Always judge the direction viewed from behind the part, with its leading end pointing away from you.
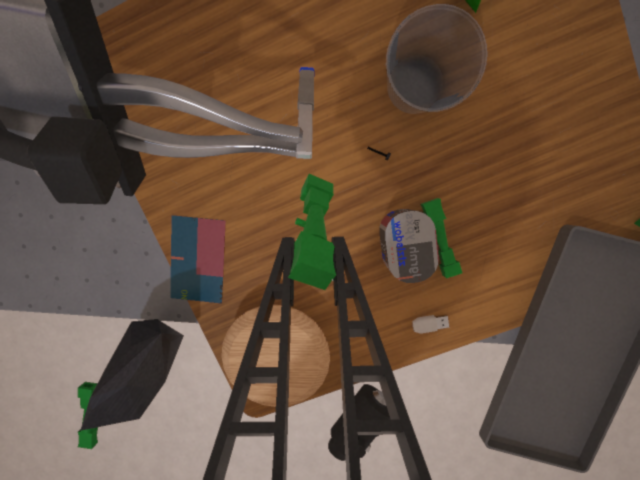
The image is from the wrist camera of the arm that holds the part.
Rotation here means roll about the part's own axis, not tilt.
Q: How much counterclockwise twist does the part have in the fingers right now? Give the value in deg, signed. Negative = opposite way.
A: -25
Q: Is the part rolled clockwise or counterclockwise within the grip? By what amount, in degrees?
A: 25 deg clockwise
